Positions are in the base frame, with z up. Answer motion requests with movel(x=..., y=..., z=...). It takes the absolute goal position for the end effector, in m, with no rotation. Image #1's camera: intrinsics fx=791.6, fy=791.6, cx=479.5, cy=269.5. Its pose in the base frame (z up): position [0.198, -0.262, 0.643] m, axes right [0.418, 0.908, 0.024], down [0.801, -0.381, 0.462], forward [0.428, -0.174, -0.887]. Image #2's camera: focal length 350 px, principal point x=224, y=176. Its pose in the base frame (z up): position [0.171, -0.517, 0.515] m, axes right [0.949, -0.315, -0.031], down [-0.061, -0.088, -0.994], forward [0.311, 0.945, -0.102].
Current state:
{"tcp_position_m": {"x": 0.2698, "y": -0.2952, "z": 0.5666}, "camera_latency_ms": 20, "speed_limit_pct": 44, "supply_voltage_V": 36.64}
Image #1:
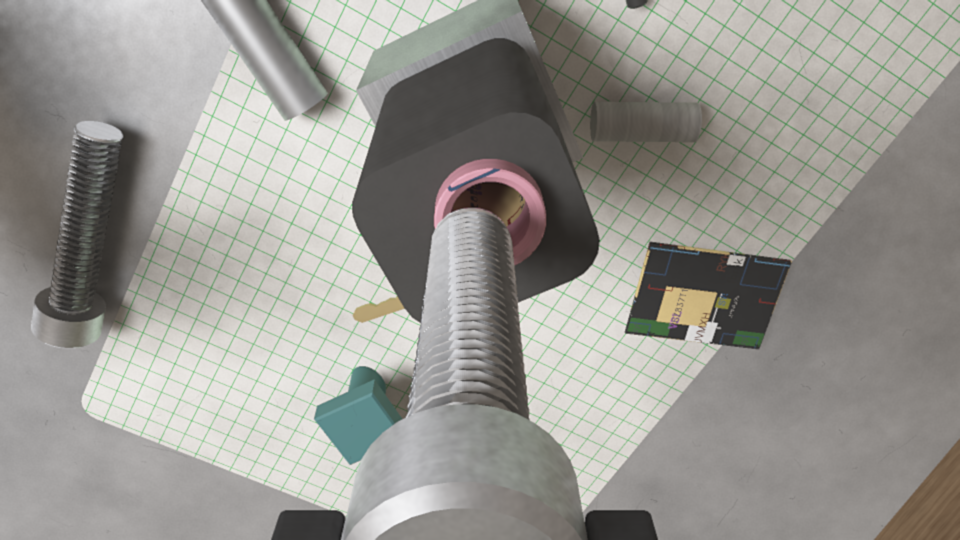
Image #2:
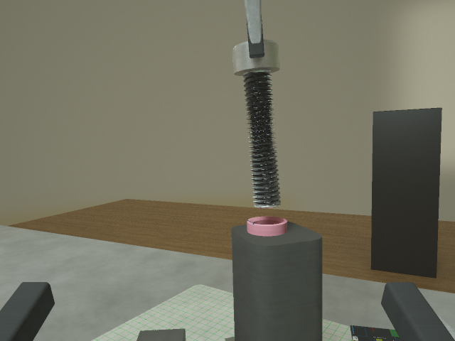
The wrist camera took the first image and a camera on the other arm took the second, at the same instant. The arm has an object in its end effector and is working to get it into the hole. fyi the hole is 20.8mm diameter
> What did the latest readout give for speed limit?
44%
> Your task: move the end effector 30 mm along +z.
movel(x=0.2698, y=-0.2952, z=0.5966)
